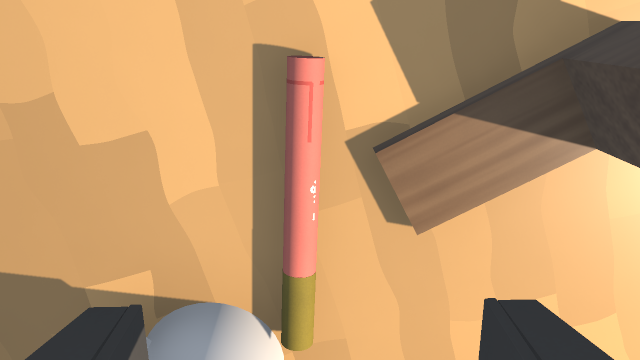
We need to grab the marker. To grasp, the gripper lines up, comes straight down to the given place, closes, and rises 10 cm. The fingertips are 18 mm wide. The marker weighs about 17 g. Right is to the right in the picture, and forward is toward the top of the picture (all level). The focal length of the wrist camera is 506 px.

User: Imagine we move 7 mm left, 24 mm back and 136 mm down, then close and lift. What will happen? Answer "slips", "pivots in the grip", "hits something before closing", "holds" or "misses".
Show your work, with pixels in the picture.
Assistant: Open fingertips: (226, 213) and (365, 210)
Their height above the table: 8 mm
Way in: clear.
The fingers overlap it by 8 mm from their tips.
Width at the pads: 15 mm
Once gripped, the pads press on it about 5° from head-on.
Weight: about 17 g
Center of mass: (301, 212), 0 mm horizontally from the middle of where it's gripped
The pads can hold that.
Answer: holds
